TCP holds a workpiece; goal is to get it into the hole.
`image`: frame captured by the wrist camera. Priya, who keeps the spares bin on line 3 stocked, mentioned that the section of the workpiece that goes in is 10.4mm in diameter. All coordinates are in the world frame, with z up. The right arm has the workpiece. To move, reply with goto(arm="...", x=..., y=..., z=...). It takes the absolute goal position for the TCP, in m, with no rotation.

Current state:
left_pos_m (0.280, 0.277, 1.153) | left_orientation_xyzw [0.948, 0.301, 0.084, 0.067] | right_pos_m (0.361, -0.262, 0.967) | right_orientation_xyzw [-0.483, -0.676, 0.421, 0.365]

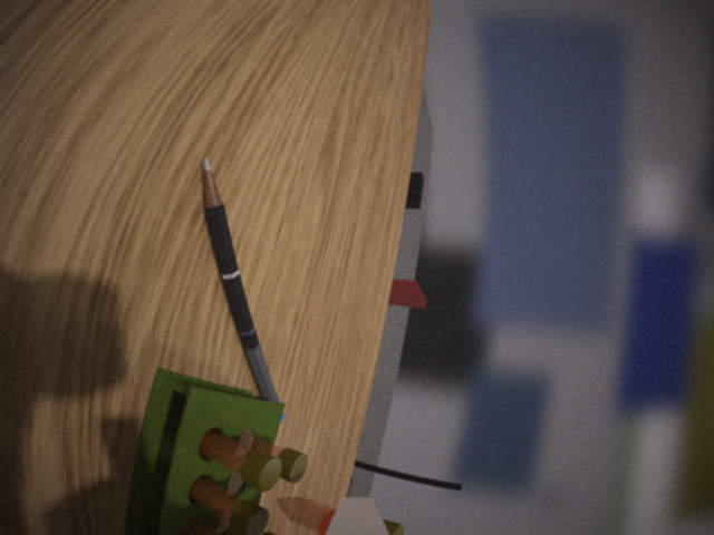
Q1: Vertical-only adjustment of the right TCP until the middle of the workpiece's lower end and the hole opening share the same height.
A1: goto(arm="right", x=0.361, y=-0.262, z=0.944)

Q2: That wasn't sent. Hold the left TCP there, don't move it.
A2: goto(arm="left", x=0.280, y=0.277, z=1.153)
